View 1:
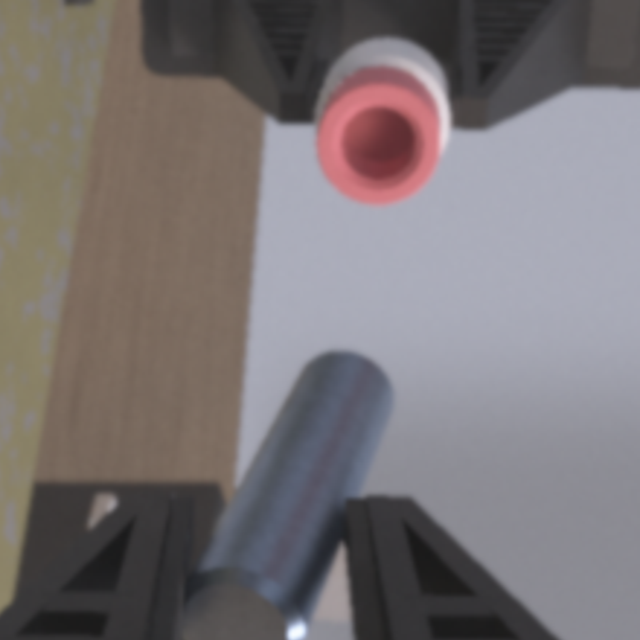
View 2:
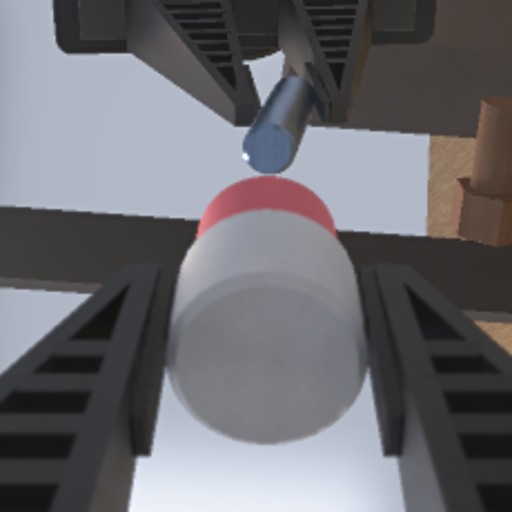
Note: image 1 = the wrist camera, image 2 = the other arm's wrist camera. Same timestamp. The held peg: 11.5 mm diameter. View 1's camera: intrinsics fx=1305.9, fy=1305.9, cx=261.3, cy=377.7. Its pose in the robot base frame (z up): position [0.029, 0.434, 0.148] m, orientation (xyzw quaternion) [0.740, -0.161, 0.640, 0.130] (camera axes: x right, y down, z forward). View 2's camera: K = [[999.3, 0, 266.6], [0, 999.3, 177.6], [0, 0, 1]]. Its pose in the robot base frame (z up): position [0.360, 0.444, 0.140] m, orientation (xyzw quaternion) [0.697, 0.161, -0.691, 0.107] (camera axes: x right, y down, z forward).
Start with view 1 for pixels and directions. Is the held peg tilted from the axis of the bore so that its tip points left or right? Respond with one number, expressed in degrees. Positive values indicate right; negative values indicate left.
8
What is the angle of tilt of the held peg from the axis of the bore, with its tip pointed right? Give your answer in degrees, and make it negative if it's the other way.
8
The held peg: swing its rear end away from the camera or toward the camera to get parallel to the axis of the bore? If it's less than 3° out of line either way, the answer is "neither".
Toward
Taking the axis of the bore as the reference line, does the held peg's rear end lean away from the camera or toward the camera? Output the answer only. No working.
Away
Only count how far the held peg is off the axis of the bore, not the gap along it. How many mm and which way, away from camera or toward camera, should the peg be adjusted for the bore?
12 mm toward the camera.
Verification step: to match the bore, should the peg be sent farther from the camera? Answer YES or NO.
NO
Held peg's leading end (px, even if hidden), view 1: (346, 391)
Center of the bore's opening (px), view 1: (377, 145)
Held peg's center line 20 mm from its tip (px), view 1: (305, 480)
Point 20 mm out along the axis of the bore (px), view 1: (372, 179)
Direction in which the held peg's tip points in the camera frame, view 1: [0.26, -0.44, 0.86]
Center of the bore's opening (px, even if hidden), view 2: (267, 239)
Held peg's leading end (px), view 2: (268, 150)
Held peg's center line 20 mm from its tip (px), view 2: (280, 124)
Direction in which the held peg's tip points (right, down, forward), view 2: [-0.14, 0.32, -0.94]
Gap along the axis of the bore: 68 mm
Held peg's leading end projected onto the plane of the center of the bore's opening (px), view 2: (268, 312)
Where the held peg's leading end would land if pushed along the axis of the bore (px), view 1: (373, 217)
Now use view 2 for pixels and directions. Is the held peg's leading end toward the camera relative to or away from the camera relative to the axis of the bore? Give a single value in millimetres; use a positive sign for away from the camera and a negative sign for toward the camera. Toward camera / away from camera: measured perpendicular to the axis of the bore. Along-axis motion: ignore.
12
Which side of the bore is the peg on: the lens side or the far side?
the far side
